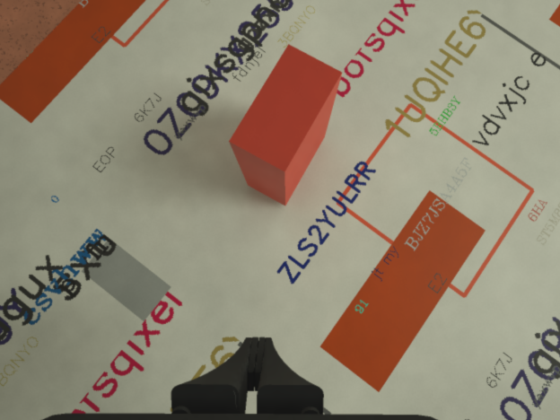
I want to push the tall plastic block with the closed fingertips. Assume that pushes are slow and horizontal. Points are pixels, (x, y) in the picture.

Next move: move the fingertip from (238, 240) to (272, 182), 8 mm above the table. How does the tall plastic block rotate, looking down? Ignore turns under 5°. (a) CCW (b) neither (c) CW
b
